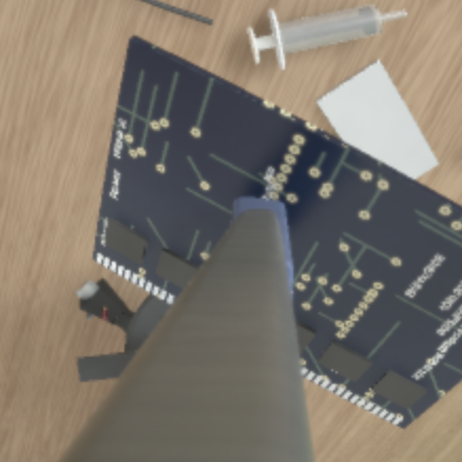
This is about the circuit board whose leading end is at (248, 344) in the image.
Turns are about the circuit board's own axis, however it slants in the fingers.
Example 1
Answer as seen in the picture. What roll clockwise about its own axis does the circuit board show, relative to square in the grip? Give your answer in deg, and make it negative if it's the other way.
+24
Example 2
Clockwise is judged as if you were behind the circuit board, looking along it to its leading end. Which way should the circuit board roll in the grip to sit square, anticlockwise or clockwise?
Anticlockwise
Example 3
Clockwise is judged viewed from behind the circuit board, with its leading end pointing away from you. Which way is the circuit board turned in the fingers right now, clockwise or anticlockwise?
Clockwise
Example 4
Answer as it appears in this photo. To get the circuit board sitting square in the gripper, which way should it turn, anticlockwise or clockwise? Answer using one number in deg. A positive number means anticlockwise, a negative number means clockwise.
+24
